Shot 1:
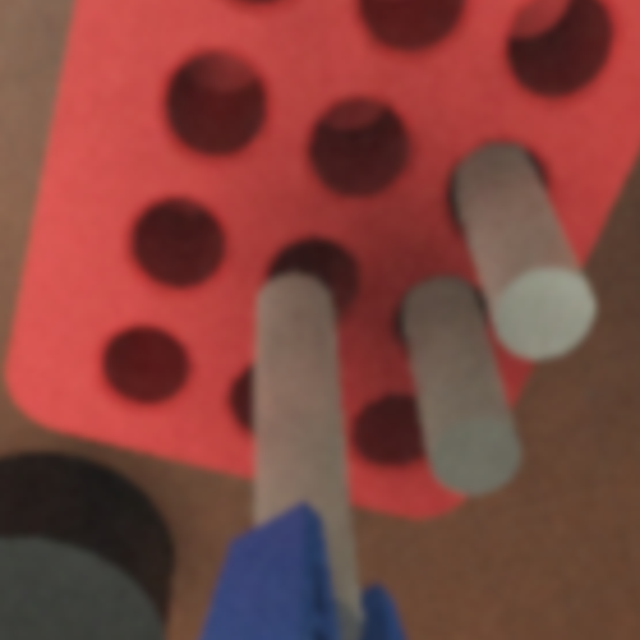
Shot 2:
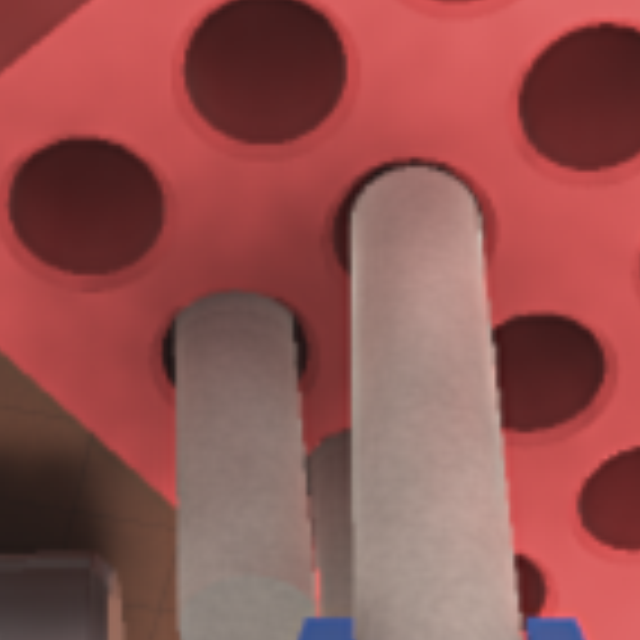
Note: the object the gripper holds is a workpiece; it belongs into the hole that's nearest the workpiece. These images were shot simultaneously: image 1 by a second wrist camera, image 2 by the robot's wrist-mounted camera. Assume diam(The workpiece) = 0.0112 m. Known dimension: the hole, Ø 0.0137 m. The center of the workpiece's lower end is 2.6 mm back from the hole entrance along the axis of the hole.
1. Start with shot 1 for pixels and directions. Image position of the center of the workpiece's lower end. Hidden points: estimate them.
(293, 306)
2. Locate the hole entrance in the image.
(313, 286)
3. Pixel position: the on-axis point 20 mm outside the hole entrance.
(317, 351)
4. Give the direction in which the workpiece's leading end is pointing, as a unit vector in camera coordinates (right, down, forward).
[0.00, -0.68, 0.73]
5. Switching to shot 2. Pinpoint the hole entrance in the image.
(409, 238)
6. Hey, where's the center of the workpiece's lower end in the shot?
(414, 220)
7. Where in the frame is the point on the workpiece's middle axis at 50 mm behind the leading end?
(434, 588)
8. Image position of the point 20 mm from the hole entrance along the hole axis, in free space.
(431, 371)
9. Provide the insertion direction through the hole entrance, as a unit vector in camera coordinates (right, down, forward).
[-0.07, -0.71, 0.71]
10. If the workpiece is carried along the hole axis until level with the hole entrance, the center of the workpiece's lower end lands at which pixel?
(411, 204)
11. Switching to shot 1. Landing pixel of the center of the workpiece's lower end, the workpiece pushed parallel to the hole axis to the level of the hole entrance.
(292, 298)
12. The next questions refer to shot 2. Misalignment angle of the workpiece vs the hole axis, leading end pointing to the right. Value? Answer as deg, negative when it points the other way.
3
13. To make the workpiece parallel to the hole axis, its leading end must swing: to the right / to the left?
Left
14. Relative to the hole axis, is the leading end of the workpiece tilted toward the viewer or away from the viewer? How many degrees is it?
Away, 3°
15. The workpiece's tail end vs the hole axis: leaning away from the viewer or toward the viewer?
Toward
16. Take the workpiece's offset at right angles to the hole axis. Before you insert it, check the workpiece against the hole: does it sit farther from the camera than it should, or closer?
Closer
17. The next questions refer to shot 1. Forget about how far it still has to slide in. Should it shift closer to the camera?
Yes
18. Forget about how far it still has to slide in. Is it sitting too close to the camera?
No
